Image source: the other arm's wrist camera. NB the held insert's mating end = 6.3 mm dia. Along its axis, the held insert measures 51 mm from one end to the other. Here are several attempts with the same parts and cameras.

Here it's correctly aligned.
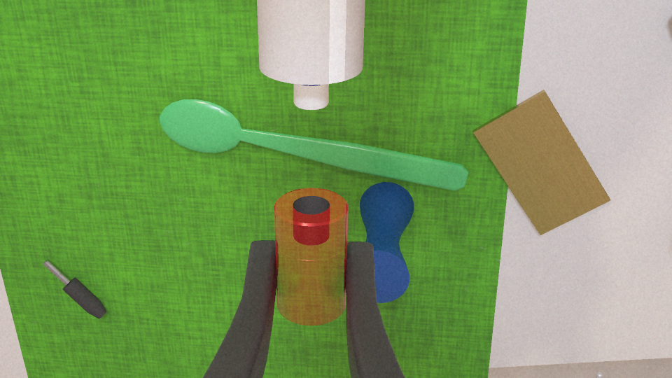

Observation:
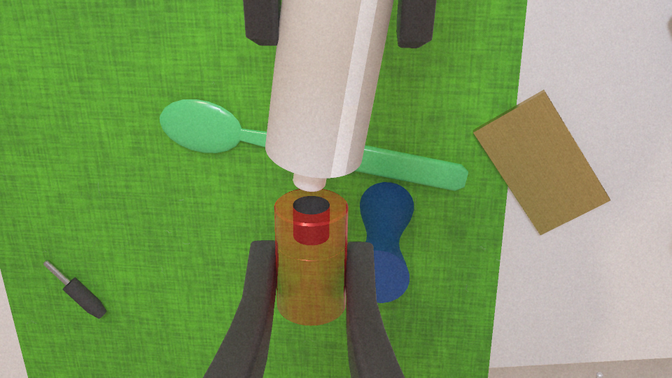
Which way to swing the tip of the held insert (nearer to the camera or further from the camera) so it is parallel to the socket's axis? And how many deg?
4.3° nearer

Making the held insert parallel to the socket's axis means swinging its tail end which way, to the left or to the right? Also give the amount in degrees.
7.6° left

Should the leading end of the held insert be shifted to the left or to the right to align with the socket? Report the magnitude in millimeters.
0 mm
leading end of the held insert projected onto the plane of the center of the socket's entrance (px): (309, 204)
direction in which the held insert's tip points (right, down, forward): [-0.15, 0.83, 0.54]
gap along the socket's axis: 5 mm

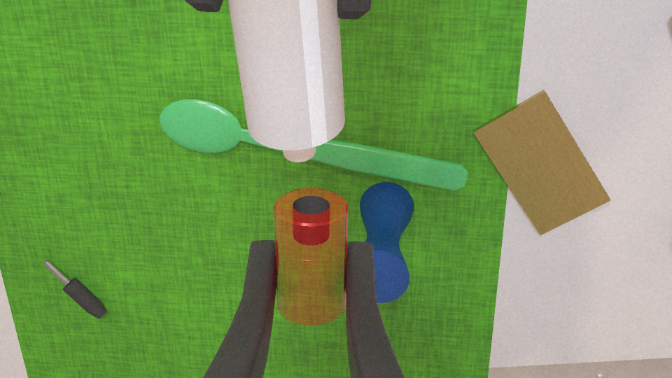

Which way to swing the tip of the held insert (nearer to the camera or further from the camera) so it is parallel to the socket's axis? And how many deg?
8.8° nearer

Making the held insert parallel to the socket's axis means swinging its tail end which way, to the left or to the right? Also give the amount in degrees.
4.4° right

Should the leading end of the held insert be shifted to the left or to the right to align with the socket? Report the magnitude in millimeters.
2 mm right
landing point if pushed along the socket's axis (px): (300, 195)
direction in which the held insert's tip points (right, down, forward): [0.05, 0.79, 0.62]
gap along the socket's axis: 10 mm

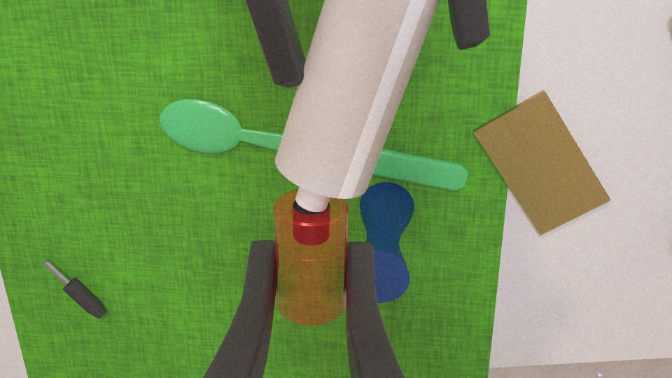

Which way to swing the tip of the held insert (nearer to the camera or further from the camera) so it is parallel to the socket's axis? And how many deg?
0.8° further

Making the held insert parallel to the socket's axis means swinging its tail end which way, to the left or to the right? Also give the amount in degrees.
16.9° left

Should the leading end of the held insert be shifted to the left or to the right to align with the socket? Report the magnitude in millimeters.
0 mm
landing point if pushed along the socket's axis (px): (310, 208)
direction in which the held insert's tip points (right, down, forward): [-0.31, 0.84, 0.44]
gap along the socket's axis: 1 mm

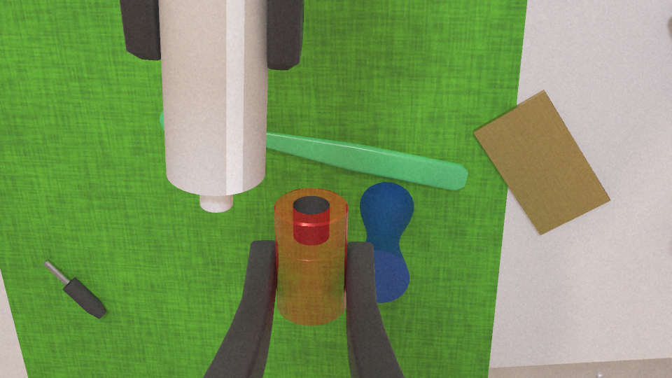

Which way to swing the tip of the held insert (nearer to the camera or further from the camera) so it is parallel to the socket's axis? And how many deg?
0.0°

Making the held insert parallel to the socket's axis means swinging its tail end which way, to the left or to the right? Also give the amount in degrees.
3.2° left

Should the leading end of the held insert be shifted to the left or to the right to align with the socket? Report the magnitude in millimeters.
18 mm right
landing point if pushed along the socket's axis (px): (216, 210)
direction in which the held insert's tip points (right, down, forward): [-0.07, 0.87, 0.48]
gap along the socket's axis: 1 mm

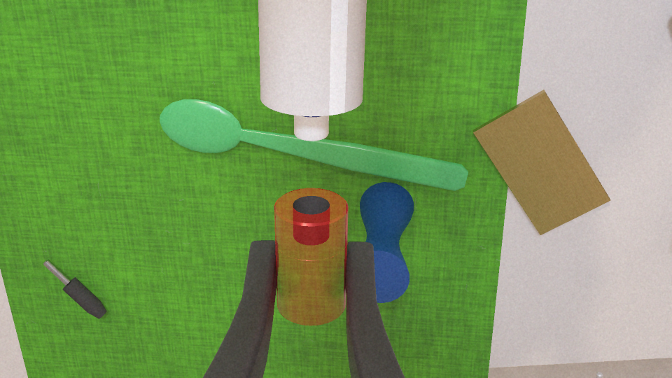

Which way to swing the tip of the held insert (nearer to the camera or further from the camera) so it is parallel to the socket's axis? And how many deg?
2.2° further

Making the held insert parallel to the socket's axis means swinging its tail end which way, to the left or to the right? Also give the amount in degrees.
0.5° left

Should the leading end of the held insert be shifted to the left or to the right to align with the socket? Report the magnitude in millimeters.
0 mm
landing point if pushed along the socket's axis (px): (311, 208)
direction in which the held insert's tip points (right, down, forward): [-0.02, 0.89, 0.45]
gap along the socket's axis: 16 mm

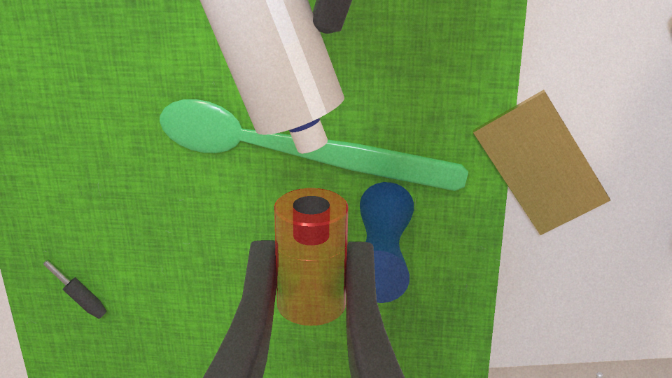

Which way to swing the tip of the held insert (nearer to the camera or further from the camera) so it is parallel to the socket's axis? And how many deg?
8.3° further

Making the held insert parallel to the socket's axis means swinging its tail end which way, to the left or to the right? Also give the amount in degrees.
21.0° right

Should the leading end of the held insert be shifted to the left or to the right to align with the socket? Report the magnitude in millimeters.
0 mm
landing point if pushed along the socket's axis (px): (313, 190)
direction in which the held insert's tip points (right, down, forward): [0.35, 0.87, 0.34]
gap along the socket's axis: 10 mm

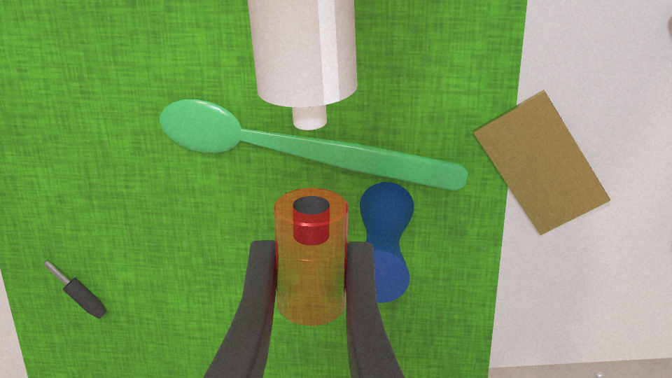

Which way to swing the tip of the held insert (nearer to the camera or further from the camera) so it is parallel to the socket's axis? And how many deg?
0.3° further

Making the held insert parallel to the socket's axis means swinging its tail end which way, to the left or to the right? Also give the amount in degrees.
3.8° right

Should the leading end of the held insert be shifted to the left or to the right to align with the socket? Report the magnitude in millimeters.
0 mm
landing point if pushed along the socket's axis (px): (310, 198)
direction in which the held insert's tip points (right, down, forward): [0.05, 0.87, 0.48]
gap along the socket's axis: 16 mm
